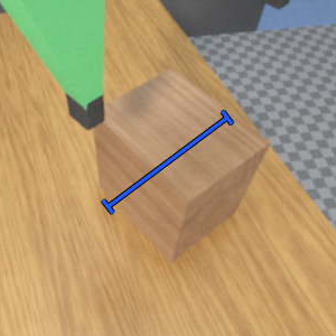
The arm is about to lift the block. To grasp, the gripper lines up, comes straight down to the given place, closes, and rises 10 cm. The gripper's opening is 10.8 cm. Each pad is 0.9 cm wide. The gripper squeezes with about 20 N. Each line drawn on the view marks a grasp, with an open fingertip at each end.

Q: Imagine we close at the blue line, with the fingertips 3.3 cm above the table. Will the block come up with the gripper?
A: Yes
